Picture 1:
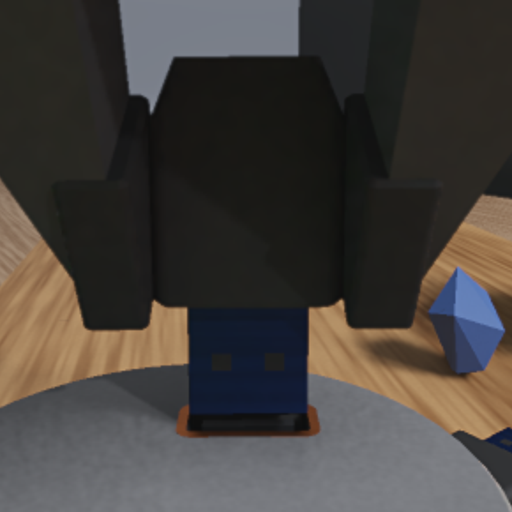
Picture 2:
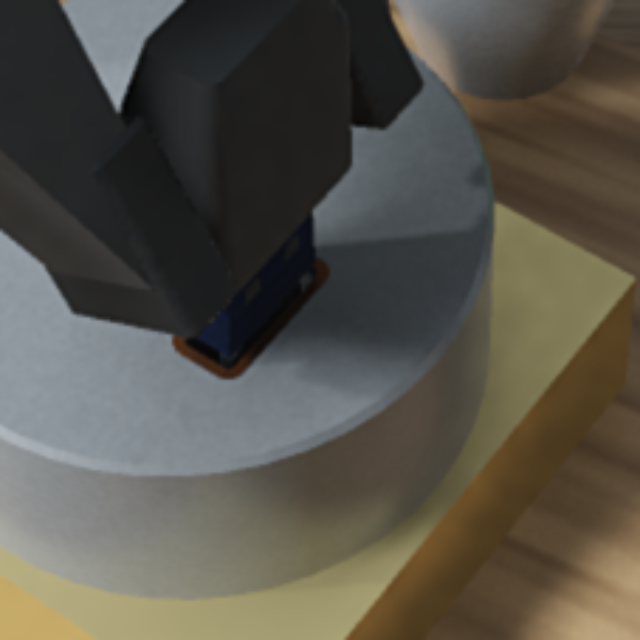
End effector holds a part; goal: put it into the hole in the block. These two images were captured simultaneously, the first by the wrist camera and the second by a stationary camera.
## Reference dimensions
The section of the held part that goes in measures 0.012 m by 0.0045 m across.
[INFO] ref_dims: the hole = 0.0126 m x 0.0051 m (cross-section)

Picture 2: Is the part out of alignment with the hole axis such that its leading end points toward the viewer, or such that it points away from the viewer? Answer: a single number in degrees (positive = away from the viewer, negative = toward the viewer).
0.1
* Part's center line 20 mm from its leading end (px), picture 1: [247, 216]
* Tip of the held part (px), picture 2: [253, 298]
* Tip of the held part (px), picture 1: [248, 405]
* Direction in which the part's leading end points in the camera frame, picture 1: [0.01, 0.99, 0.17]
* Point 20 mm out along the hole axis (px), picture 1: [246, 231]
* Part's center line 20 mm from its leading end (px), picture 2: [241, 144]

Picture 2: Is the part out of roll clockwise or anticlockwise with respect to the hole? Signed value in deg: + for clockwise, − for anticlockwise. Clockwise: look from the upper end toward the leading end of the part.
0.0
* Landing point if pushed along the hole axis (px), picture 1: [248, 418]
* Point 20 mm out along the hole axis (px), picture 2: [240, 154]
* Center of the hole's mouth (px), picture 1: [248, 419]

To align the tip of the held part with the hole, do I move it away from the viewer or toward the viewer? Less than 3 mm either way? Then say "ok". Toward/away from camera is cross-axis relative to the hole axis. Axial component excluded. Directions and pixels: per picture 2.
ok

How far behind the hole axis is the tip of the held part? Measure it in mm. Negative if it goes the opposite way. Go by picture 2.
0
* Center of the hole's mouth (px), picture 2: [251, 306]
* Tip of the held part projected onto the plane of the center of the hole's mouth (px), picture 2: [253, 308]
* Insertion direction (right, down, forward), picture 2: [0.05, 0.64, 0.77]
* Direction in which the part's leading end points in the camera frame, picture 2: [0.05, 0.64, 0.77]
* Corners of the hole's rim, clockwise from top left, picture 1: [189, 408], [306, 408], [311, 431], [185, 432]

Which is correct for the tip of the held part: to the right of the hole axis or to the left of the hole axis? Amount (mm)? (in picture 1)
0 mm
